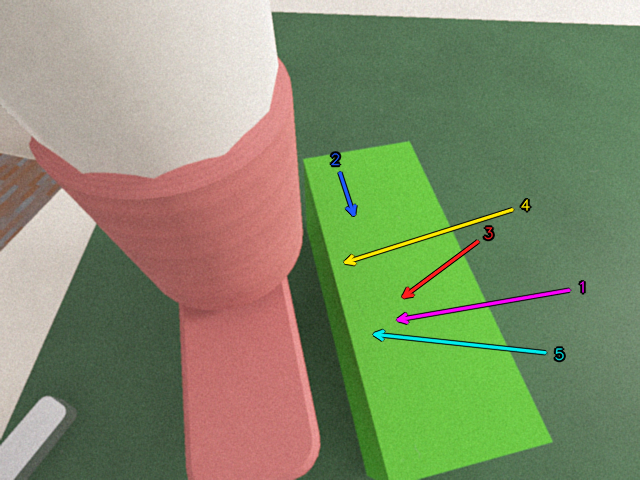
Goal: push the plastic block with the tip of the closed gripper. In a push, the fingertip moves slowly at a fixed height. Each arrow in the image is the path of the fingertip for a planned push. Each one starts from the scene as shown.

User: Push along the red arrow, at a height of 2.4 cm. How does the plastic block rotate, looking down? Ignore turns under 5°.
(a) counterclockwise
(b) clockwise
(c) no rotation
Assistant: c

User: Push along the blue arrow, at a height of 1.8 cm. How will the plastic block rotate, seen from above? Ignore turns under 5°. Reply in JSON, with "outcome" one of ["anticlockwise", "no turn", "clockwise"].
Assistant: {"outcome": "no turn"}
